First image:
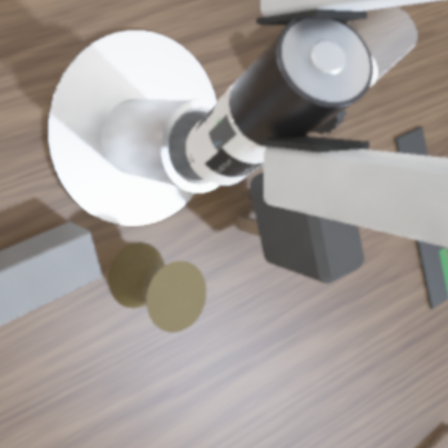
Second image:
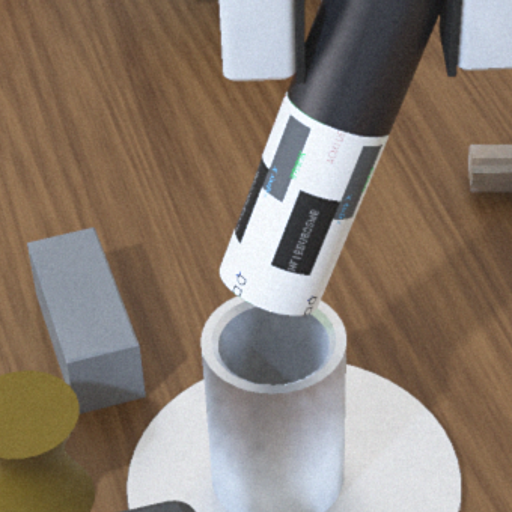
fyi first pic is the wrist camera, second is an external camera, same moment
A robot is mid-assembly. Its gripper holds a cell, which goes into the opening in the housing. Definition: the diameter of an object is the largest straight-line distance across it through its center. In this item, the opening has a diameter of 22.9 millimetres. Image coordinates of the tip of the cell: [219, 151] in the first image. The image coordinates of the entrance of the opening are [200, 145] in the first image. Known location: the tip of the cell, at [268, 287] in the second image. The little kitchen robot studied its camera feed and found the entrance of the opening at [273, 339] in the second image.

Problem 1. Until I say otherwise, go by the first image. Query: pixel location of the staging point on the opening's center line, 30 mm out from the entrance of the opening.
[261, 154]

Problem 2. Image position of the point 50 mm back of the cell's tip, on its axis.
[286, 93]

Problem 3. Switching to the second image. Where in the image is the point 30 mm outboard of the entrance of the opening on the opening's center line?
[270, 230]

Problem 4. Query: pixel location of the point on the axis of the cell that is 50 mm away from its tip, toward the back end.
[358, 60]

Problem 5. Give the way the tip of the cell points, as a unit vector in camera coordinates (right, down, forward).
[-0.33, 0.82, 0.47]

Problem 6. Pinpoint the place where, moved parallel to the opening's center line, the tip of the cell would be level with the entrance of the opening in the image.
[270, 332]

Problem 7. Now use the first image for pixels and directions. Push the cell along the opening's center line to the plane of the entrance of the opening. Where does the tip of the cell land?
[195, 148]

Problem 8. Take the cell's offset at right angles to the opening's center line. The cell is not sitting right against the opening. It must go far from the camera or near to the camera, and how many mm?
Far from the camera, by 2 mm.

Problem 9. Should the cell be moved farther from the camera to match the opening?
Yes

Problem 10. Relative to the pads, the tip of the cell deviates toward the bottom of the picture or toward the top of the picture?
down

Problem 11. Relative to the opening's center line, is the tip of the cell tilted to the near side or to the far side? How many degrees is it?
far side, 20 deg

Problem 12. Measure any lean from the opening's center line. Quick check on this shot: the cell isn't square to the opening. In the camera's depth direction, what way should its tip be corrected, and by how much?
Toward the camera, 20°

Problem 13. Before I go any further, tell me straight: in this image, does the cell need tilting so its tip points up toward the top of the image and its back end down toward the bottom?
Yes
